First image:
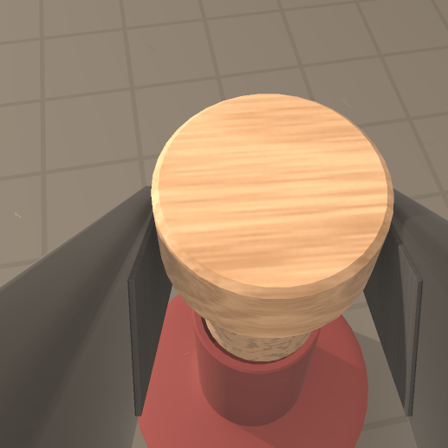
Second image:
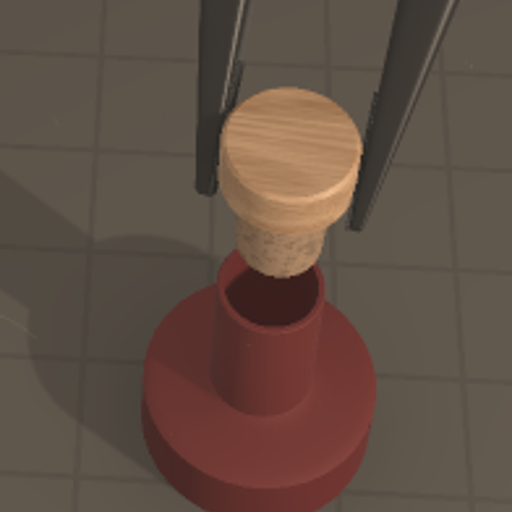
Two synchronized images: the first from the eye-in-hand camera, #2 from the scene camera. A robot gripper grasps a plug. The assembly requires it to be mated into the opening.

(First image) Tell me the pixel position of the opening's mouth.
(257, 306)
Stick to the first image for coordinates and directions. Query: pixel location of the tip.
(260, 304)
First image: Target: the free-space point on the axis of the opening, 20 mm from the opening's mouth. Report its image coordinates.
(262, 260)
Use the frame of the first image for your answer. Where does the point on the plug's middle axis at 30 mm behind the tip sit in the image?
(269, 219)
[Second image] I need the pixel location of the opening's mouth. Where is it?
(271, 285)
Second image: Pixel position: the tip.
(278, 239)
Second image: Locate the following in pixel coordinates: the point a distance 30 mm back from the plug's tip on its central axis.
(288, 166)
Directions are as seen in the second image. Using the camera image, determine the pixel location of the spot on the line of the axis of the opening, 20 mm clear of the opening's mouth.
(277, 239)
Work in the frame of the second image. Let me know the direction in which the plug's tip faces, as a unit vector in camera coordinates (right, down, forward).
[0.00, 0.68, 0.73]
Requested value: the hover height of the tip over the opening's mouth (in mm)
13 mm
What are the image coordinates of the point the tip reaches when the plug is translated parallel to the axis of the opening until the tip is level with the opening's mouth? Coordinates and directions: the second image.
(275, 268)
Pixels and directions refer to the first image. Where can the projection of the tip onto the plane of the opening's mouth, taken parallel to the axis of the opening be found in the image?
(257, 330)
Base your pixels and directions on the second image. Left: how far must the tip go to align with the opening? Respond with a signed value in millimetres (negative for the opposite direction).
0
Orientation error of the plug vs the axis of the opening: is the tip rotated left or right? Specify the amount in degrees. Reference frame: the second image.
0°
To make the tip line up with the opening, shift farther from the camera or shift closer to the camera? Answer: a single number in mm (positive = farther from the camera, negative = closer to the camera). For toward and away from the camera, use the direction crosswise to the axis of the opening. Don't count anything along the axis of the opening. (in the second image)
-5
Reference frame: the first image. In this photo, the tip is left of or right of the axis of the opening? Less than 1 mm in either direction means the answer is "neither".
neither
